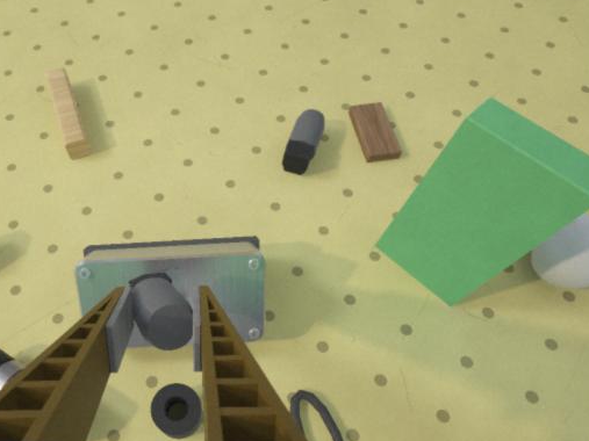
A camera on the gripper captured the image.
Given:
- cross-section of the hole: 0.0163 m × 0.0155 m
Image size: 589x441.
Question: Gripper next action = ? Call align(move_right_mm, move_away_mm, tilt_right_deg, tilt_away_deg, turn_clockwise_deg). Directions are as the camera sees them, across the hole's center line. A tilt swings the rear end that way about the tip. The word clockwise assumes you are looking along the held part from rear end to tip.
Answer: align(8.6, 2.3, -16, 5, -2)

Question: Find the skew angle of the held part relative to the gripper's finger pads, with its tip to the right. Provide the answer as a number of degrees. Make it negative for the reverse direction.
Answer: -17.0

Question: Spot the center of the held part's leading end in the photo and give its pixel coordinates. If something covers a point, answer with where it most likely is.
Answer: [147, 292]

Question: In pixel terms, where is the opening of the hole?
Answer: [169, 286]

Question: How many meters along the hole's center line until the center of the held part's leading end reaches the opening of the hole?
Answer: 0.0227 m

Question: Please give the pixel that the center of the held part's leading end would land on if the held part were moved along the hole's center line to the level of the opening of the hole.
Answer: [152, 277]

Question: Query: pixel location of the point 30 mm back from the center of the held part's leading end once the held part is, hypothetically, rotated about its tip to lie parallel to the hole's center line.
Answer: [138, 320]

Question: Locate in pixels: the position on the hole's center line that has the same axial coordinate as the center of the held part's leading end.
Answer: [166, 303]
